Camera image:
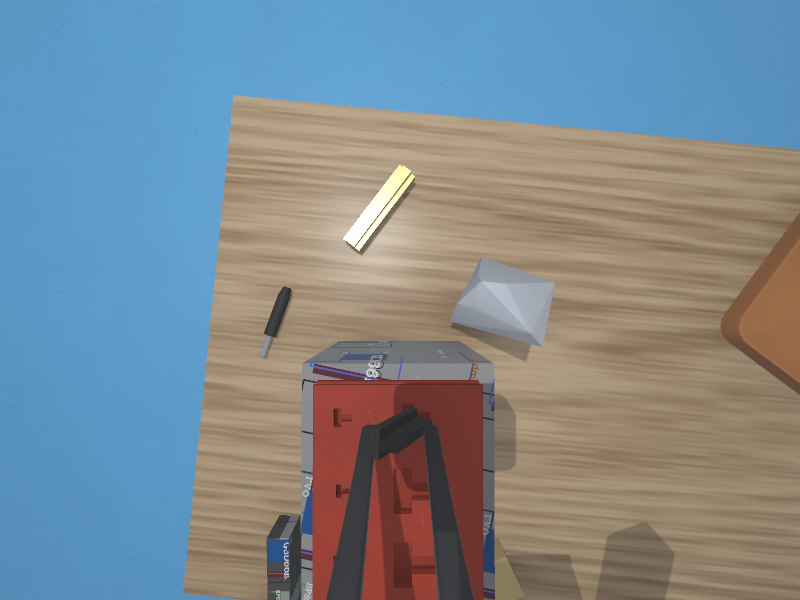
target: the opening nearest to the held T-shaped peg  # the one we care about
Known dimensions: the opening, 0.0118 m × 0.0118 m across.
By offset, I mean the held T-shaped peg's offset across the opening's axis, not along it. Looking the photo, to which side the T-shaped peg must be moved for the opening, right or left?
Left
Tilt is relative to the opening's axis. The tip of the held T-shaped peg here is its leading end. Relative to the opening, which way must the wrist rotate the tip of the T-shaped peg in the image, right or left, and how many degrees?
Left, 29 degrees
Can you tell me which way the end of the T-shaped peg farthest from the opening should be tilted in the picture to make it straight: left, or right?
Right
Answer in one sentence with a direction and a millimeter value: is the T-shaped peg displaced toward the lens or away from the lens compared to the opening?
It is displaced 0.7 mm toward the lens.
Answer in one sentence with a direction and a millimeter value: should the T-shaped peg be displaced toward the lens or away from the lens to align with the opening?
It should be displaced 0.7 mm away from the lens.
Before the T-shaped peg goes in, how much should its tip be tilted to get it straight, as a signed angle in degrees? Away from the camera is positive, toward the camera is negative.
-8°
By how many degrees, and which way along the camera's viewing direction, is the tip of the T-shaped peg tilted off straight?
8° away from the camera
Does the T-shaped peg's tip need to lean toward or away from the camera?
It needs to lean toward the camera.
